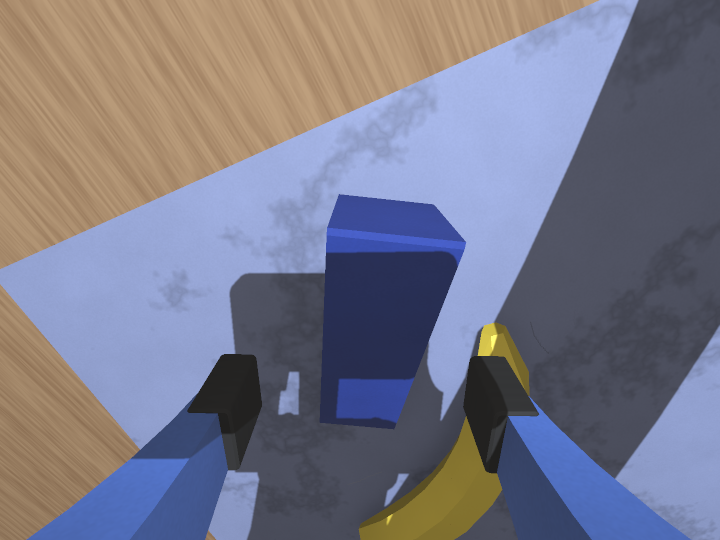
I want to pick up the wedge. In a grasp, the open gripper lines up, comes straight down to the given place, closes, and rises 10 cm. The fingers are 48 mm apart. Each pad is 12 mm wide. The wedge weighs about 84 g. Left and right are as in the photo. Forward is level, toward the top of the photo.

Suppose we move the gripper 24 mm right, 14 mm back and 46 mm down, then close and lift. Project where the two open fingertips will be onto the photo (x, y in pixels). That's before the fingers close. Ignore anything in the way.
(361, 329) and (493, 330)

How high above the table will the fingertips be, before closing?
19 mm

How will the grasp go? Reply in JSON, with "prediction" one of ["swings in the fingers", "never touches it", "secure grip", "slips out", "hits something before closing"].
{"prediction": "hits something before closing"}

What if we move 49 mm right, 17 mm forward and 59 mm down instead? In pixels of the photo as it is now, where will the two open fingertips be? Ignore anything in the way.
(431, 237) and (563, 238)

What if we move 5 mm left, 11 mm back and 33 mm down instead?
(275, 341) and (421, 342)

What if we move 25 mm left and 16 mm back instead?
(165, 431) and (356, 433)
